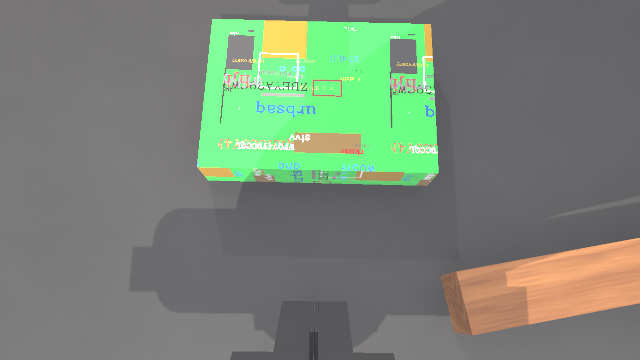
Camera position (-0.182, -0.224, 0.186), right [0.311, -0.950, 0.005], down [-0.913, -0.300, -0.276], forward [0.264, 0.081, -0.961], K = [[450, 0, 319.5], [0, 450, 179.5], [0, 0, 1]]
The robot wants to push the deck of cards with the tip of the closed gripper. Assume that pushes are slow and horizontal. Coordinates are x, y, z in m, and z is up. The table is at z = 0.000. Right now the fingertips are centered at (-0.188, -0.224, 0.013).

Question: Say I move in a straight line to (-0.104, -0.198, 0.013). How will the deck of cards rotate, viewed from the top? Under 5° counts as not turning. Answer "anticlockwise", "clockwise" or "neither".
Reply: neither
